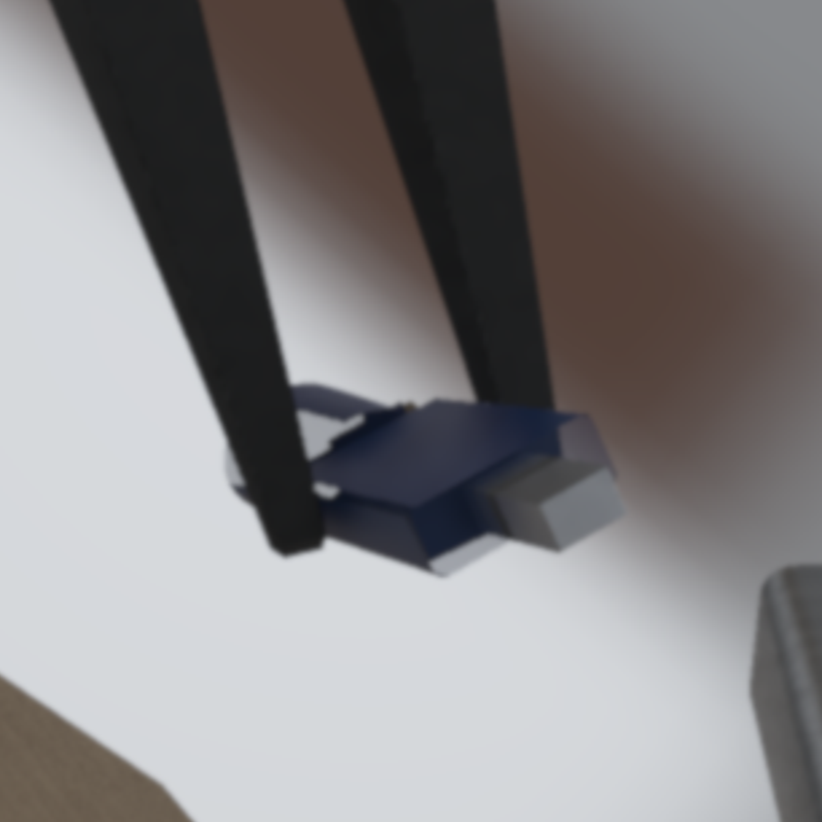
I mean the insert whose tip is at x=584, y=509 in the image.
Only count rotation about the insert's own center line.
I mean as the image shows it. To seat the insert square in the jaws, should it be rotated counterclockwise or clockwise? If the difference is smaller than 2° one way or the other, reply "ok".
Clockwise
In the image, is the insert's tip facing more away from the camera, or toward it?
Toward
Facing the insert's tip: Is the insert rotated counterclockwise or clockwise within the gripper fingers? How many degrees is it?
Counterclockwise, 14°
